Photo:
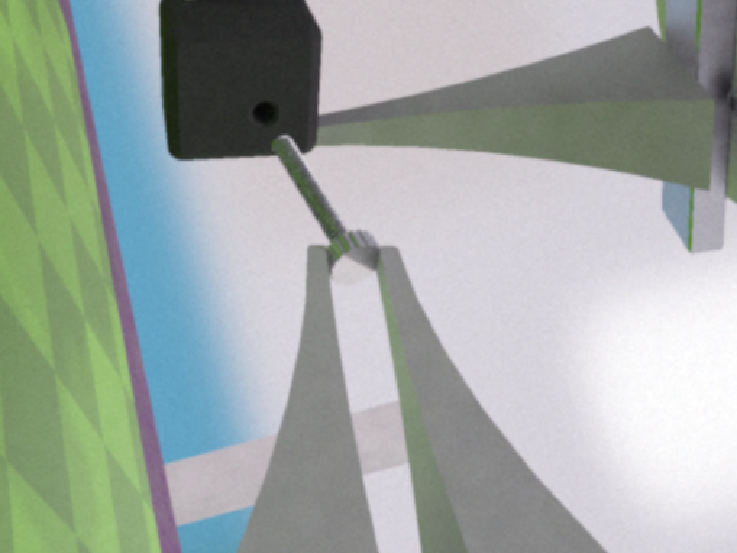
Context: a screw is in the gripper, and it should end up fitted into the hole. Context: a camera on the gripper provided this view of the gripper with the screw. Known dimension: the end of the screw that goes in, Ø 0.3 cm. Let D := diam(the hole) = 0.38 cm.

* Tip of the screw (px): (281, 143)
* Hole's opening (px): (264, 113)
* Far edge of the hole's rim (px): (267, 124)
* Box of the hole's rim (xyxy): [252, 102, 275, 124]
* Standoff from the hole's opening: 22 mm
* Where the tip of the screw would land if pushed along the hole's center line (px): (260, 81)
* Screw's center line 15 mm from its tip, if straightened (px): (298, 193)

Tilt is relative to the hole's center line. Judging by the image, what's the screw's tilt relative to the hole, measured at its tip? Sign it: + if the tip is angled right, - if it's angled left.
-9.5°

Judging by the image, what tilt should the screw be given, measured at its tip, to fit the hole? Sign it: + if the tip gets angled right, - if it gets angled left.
9.5°

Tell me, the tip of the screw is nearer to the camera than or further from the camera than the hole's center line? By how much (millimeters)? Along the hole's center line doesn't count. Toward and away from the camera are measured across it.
Nearer, 6 mm

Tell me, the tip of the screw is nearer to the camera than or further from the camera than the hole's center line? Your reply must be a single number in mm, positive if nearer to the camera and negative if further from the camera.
+6

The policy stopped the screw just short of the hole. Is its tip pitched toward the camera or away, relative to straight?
Its tip is pitched toward the camera.

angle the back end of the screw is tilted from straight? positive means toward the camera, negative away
-19.0°
